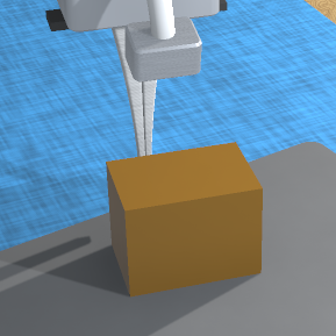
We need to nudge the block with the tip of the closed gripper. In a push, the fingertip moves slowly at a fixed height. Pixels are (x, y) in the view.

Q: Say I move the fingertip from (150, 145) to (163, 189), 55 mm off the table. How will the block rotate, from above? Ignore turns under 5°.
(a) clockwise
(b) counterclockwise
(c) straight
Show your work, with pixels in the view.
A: In the view, it goes mostly down.
The center of mass is at (184, 217). Projected to the push's height, it's at (183, 190).
The push's line passes left of the center of mass.
Pushing down, left of the center of mass, turns it counterclockwise.
Answer: b
